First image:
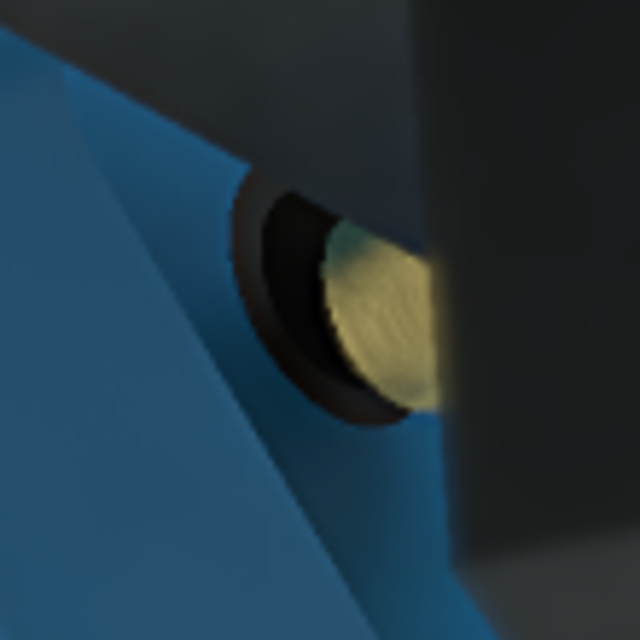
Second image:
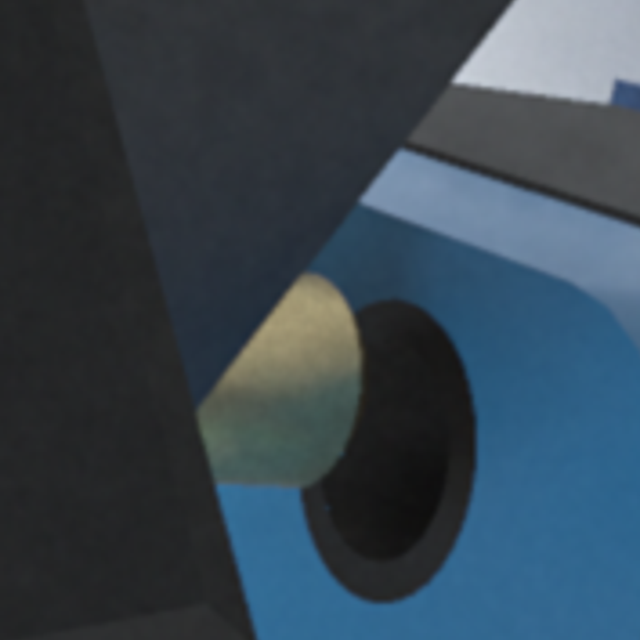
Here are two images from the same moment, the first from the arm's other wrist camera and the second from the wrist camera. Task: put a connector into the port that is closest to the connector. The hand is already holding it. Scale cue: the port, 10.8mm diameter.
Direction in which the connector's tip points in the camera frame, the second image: [0.90, 0.06, 0.44]
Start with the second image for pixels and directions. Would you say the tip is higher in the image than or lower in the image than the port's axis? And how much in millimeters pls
3.2 mm higher
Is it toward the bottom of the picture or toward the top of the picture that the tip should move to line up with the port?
Down
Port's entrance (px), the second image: [382, 451]
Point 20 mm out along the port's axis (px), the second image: [16, 430]
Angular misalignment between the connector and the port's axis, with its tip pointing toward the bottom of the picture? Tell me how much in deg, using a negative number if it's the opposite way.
0
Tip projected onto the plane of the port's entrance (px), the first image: [330, 342]
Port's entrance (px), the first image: [337, 287]
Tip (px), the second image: [324, 382]
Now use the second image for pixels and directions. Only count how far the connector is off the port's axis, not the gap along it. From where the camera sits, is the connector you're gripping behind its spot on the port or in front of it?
Behind
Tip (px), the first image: [373, 322]
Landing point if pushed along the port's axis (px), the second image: [372, 385]
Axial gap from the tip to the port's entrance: 2.8 mm
